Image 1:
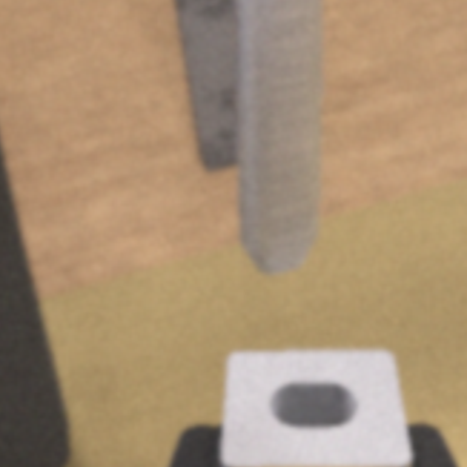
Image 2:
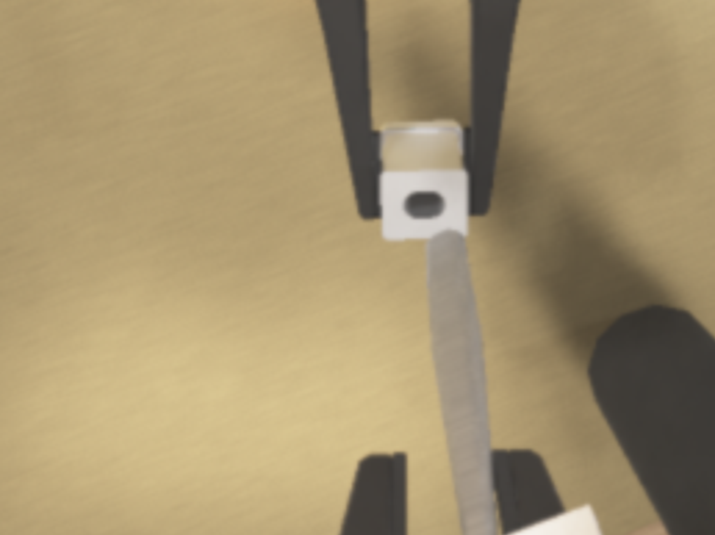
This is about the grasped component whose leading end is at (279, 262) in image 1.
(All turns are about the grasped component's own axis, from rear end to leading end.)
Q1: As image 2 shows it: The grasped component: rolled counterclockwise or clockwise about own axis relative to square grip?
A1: Counterclockwise
